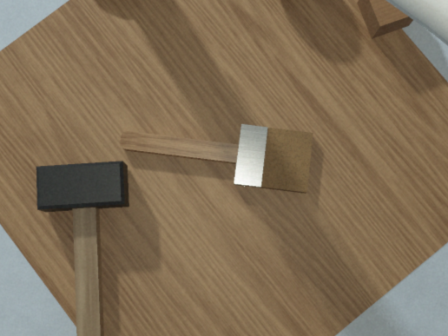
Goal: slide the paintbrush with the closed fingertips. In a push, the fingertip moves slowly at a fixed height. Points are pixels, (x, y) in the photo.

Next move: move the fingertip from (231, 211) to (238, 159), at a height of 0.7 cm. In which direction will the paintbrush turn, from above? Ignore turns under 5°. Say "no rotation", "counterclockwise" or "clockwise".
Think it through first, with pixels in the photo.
In the photo, it goes mostly up.
The center of mass is at (239, 154).
The push's line passes through the center of mass.
Pushing up, through the center of mass, slides it with almost no turn.
Answer: no rotation
